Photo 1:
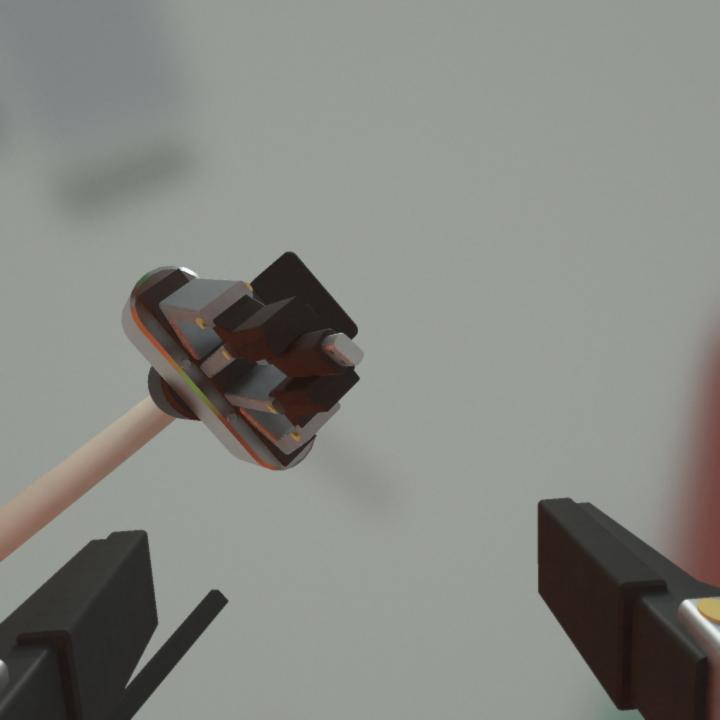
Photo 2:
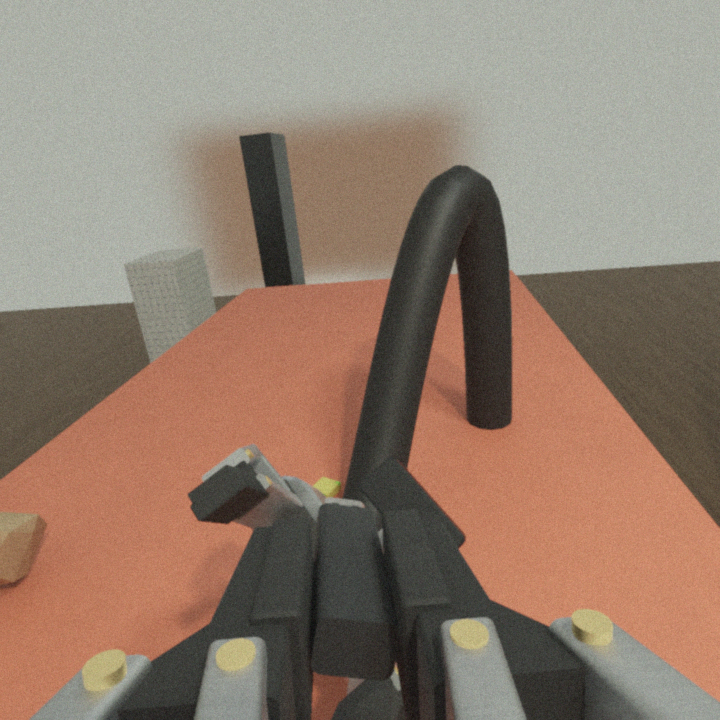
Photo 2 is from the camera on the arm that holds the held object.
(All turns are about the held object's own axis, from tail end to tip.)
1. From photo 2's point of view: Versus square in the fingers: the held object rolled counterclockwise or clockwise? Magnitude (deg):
Clockwise, 13°
